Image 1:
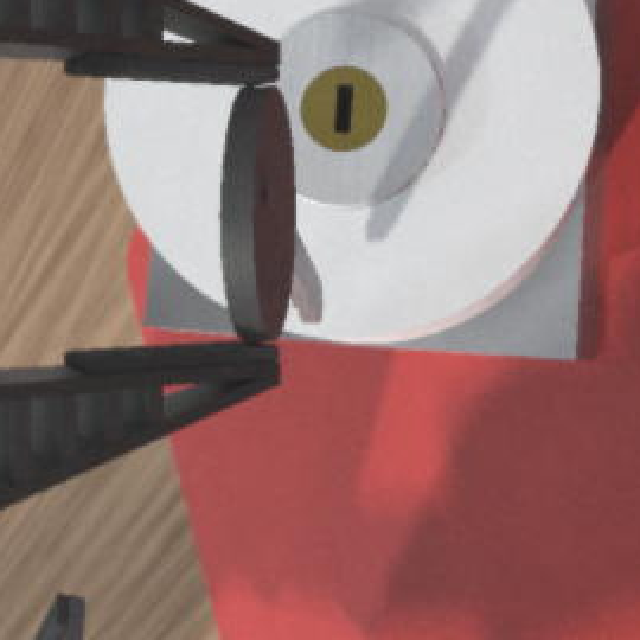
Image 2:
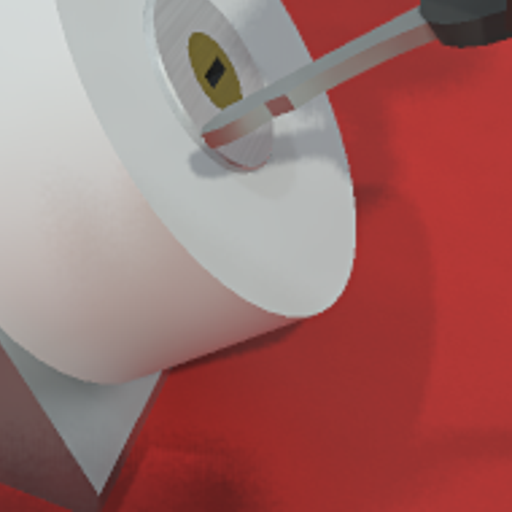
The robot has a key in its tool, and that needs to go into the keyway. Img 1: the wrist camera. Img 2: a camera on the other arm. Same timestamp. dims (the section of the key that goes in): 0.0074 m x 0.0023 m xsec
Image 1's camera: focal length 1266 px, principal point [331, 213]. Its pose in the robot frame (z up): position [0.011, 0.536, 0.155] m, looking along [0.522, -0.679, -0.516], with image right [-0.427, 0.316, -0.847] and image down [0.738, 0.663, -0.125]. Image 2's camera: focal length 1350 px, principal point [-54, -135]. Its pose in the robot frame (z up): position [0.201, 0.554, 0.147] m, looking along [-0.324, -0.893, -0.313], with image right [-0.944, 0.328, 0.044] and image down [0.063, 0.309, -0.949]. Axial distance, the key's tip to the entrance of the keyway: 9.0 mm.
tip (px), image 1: [314, 311]
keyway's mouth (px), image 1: [343, 108]
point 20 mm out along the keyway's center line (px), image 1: [323, 78]
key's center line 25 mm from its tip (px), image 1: [288, 263]
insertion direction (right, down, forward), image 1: [0.14, 0.12, 0.98]
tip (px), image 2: [206, 138]
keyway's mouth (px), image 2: [215, 72]
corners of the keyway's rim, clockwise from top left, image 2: [217, 55], [226, 69], [213, 89], [203, 75]
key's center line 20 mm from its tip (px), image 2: [346, 65]
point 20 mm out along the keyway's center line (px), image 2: [329, 16]
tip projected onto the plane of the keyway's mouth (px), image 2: [150, 164]
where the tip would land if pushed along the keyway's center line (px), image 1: [324, 314]
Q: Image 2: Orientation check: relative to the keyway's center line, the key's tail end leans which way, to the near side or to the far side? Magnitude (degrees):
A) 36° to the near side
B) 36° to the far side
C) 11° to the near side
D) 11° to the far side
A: D
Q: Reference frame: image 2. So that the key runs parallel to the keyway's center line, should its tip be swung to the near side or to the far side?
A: far side
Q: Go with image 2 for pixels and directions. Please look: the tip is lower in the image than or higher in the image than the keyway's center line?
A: lower
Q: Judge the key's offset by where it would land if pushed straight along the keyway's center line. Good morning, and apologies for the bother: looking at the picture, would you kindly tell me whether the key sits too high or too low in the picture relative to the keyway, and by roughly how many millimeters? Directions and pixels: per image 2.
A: Too low, by 7.5 mm
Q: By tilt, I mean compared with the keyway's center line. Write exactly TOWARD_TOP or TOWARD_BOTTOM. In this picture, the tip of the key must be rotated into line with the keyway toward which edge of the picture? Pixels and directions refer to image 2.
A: TOWARD_TOP
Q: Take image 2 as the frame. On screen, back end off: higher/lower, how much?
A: Higher, 2°
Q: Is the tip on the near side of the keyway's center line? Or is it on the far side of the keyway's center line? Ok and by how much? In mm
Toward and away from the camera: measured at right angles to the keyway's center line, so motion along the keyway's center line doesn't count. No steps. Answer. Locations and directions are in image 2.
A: near side, 30.4 mm
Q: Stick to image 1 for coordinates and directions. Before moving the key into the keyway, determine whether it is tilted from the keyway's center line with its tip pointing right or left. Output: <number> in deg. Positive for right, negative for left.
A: -1
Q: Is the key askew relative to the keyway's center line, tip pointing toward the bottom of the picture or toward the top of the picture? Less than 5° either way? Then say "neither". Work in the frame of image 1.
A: down
